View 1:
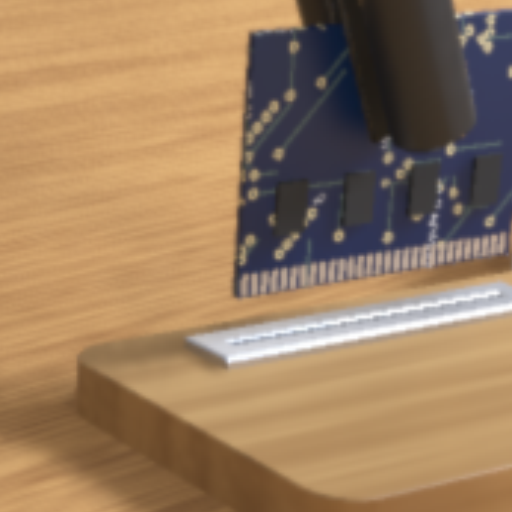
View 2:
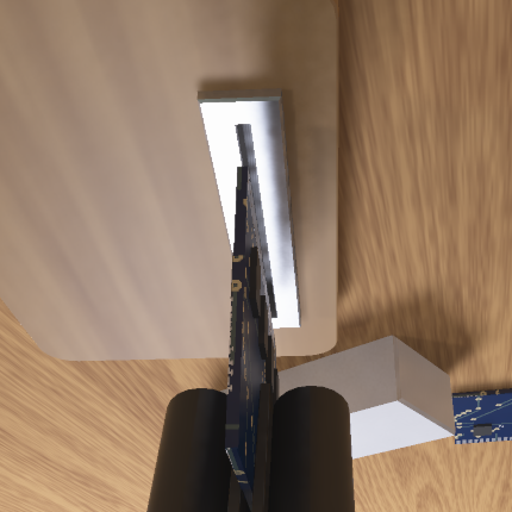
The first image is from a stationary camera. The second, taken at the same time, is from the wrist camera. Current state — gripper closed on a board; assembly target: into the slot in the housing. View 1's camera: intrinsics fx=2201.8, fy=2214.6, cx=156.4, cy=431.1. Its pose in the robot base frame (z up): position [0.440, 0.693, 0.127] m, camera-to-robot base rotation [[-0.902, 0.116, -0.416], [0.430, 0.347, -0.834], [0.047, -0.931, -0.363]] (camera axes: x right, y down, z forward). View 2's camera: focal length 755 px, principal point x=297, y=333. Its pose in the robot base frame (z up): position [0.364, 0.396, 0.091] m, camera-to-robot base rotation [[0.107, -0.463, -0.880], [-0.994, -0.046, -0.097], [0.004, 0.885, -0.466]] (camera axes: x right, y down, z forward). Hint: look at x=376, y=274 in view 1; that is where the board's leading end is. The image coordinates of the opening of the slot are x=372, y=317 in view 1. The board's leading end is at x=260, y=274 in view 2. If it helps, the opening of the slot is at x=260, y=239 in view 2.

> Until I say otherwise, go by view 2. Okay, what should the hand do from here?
It's lined up and straight, so push it straight in.
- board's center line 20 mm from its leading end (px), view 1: x=386, y=158
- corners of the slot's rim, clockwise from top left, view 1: x=231, y=340, x=496, y=292, x=504, y=295, x=238, y=344
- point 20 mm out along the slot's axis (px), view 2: x=258, y=335
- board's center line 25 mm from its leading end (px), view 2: x=257, y=403
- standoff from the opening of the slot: 8 mm
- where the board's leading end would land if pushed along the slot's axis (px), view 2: x=261, y=239
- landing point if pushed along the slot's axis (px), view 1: x=372, y=317
